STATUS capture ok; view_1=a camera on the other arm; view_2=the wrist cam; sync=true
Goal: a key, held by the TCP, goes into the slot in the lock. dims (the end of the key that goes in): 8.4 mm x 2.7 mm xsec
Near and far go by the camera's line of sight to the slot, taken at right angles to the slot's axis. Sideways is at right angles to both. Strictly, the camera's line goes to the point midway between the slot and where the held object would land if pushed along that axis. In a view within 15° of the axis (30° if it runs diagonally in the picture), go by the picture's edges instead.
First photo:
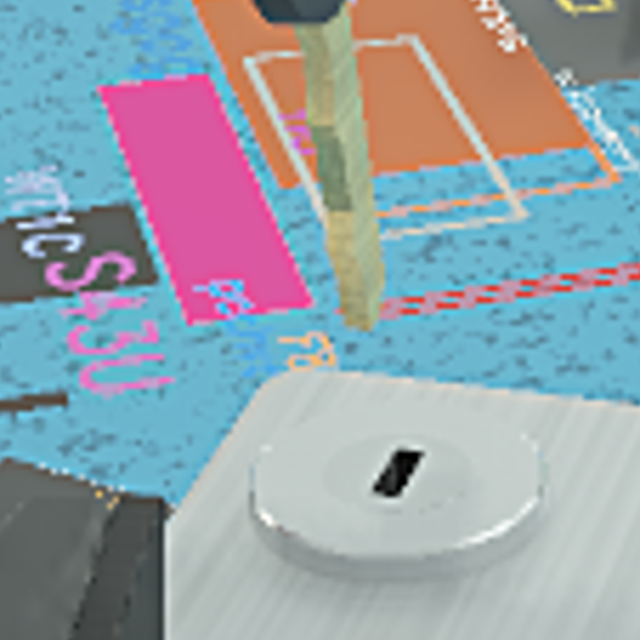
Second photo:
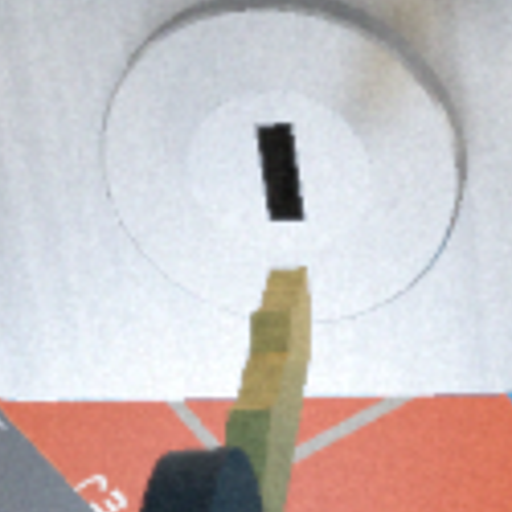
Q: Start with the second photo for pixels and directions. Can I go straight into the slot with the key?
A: Not yet. Tilt the key's back end 5° to the left and 3° further from the camera, pivoting on its tip. Shift the key 4 mm to the left. Then push it straight in.
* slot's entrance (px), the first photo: (397, 473)
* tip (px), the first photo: (362, 323)
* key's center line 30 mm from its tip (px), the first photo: (320, 29)
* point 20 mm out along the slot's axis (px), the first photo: (390, 286)
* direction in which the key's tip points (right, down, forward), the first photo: [0.10, 0.92, 0.38]
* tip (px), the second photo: (290, 282)
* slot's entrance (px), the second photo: (280, 172)
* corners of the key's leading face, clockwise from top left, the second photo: (269, 269), (306, 266), (310, 296), (273, 299)
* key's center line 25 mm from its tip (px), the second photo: (250, 479)
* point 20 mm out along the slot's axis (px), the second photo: (225, 302)
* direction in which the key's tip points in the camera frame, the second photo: [-0.08, -0.46, 0.89]
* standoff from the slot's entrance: 15 mm
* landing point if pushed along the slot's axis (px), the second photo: (325, 187)
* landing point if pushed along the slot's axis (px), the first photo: (368, 461)
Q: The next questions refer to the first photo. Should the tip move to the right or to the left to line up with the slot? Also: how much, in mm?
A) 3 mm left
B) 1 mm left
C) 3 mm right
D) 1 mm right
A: C
